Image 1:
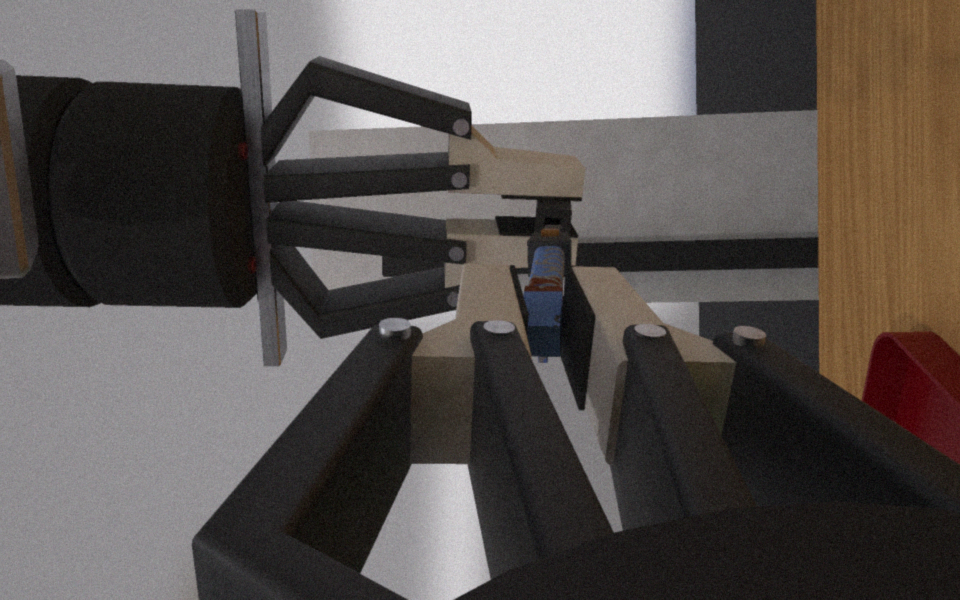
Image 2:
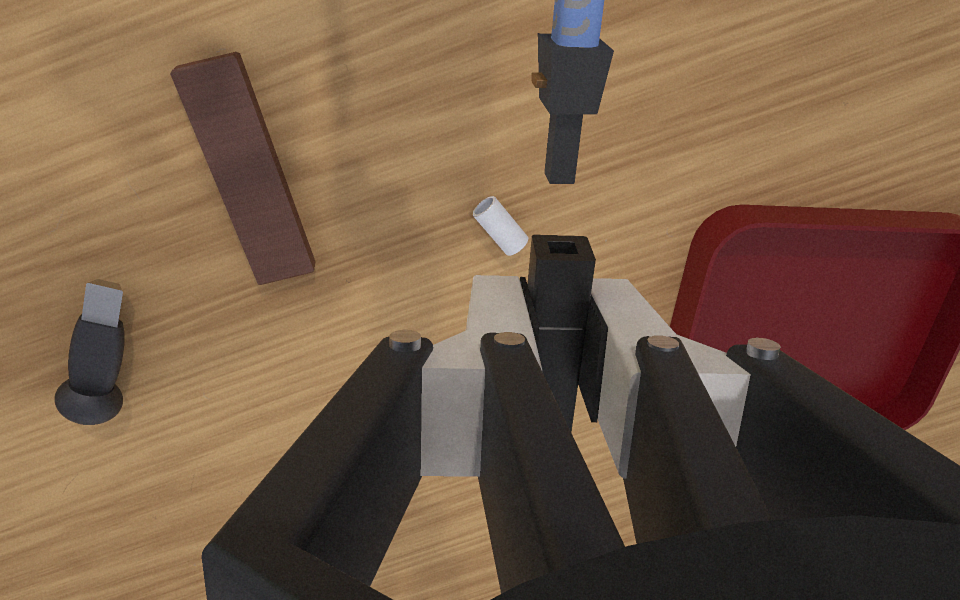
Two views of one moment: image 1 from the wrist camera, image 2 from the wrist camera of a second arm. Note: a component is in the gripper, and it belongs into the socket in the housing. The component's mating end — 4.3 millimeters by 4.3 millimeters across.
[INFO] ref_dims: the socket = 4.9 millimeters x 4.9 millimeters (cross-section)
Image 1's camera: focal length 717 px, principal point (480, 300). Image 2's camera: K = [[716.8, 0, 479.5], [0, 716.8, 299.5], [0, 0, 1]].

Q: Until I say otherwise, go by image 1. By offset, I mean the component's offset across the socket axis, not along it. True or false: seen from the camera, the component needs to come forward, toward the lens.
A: False
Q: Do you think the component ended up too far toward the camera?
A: Yes
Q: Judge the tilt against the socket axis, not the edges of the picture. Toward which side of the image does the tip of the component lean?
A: Right
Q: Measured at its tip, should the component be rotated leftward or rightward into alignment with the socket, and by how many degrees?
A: Leftward, 2°
